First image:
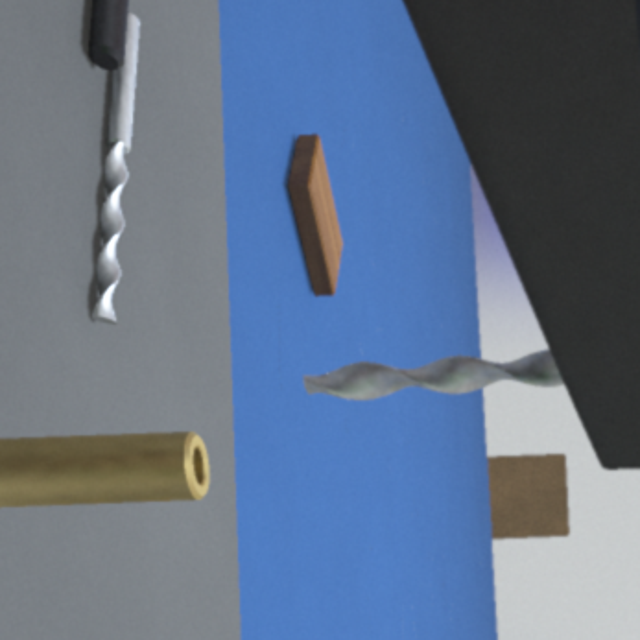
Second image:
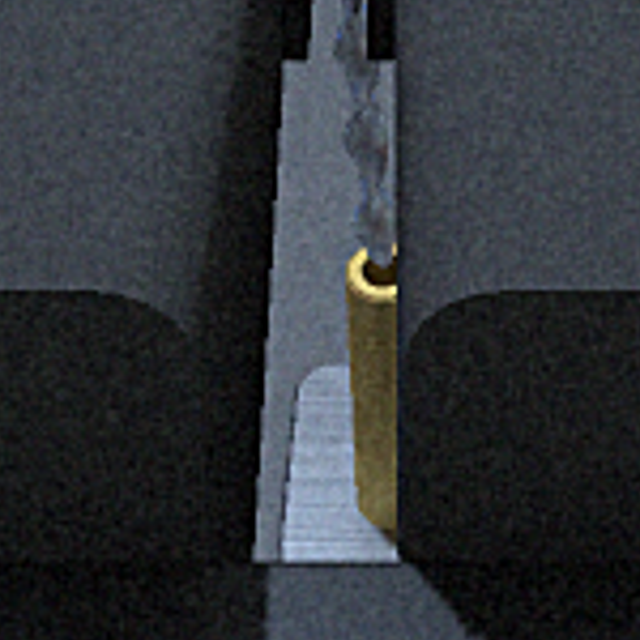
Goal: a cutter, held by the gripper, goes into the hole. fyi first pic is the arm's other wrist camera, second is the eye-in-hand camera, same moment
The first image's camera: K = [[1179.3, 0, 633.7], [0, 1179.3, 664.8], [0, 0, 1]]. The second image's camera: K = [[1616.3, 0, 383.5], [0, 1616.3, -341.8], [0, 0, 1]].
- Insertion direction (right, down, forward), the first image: [-1.00, 0.04, -0.04]
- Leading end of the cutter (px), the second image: (377, 252)
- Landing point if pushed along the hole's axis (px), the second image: (380, 362)

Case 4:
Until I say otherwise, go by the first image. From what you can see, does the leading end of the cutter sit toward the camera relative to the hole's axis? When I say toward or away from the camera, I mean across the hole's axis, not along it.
Yes

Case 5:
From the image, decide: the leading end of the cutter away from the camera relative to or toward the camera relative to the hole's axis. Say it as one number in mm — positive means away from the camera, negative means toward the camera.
-6.3
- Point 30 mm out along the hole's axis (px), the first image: (505, 454)
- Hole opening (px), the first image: (199, 465)

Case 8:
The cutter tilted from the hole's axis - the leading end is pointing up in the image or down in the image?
Down

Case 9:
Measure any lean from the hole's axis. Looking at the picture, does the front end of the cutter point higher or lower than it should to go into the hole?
lower
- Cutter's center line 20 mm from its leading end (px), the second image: (357, 54)
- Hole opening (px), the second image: (383, 269)

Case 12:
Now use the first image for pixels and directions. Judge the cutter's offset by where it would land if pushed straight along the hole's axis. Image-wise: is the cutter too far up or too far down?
Too far up

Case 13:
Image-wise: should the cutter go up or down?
Down
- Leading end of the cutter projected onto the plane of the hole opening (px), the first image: (169, 389)
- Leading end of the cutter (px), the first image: (307, 384)
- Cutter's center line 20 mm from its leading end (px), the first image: (523, 370)
